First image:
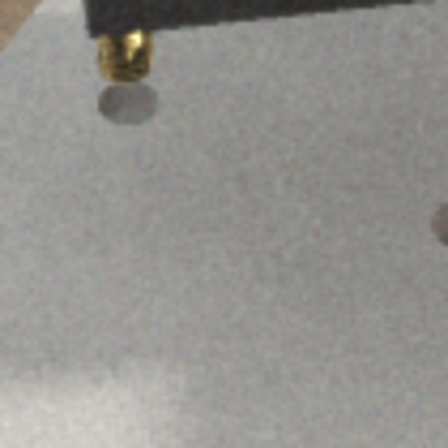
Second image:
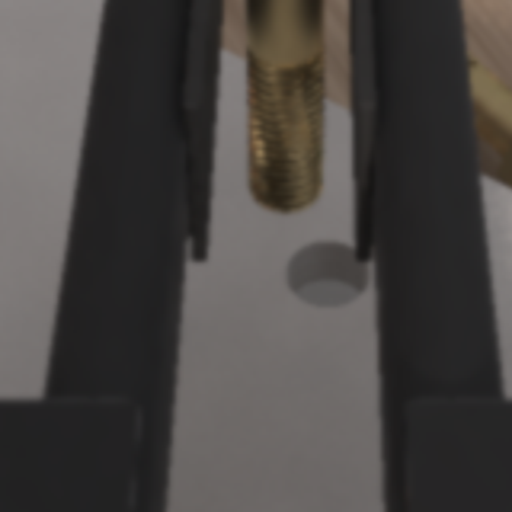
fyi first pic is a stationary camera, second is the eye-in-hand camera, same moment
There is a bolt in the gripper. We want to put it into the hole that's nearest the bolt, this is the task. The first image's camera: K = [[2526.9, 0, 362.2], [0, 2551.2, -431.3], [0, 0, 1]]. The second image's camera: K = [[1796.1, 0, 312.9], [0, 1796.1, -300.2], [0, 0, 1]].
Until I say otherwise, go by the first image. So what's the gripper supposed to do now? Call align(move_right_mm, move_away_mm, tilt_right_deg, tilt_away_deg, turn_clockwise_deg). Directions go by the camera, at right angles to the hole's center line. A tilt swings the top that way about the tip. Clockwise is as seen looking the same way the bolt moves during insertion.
align(0.4, 4.5, 0, 0, 0)
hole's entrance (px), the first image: (128, 102)
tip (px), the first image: (125, 65)
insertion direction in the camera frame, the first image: [-0.04, 0.83, 0.56]
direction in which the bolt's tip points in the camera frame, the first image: [-0.05, 0.83, 0.55]
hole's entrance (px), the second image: (327, 273)
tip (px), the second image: (285, 187)
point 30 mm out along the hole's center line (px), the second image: (329, 62)
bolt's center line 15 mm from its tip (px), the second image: (285, 80)
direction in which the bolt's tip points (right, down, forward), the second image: [-0.01, 0.85, 0.52]
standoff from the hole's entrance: 12 mm
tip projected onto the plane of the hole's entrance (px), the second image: (286, 267)
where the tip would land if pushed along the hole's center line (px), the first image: (125, 125)
